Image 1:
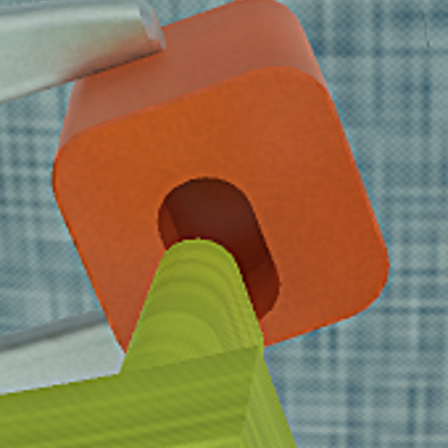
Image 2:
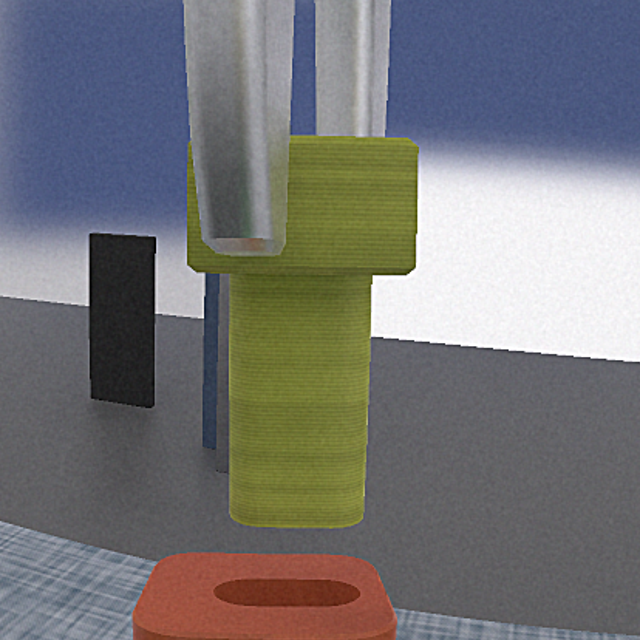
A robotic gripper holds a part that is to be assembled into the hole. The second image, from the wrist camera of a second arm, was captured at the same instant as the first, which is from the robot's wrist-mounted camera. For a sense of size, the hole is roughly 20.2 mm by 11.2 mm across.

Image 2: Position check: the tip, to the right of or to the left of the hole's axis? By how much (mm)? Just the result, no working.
1.1 mm right
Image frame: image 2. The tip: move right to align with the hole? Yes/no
no
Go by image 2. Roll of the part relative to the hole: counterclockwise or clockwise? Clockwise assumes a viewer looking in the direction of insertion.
clockwise
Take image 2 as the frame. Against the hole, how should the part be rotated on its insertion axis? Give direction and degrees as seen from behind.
Anticlockwise 2°
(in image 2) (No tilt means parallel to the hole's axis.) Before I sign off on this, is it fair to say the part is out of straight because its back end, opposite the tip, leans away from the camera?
No
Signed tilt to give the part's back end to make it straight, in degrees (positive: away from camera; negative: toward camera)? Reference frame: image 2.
+9°
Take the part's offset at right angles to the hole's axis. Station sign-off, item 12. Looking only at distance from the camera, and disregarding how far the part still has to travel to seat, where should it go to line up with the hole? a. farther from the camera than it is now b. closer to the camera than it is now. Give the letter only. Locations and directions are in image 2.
a
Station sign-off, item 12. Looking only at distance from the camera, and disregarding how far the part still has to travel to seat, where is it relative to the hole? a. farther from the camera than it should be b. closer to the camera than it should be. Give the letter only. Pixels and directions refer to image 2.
b
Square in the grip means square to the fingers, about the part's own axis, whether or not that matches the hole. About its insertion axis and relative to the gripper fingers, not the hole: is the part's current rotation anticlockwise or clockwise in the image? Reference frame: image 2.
anticlockwise
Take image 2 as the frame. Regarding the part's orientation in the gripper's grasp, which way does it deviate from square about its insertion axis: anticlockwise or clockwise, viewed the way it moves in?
Anticlockwise
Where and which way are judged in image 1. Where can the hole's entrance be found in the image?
[219, 254]
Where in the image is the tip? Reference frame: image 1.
[211, 309]
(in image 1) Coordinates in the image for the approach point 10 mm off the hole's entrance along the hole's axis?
[222, 290]
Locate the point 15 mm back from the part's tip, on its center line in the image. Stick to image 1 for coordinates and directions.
[192, 379]
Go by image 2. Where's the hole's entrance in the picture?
[286, 592]
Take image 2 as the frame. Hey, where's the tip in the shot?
[296, 514]
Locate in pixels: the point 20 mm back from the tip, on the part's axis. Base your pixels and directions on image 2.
[299, 367]
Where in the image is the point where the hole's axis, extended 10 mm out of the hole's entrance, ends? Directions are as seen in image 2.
[288, 523]
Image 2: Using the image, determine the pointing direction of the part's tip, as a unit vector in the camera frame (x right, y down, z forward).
[-0.01, 0.99, 0.12]
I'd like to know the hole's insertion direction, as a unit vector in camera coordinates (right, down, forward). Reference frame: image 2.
[-0.02, 1.00, -0.03]
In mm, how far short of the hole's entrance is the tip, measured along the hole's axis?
11.7 mm
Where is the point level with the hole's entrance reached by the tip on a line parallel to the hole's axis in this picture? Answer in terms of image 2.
[294, 596]
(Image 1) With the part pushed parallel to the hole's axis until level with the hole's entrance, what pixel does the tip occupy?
[208, 266]
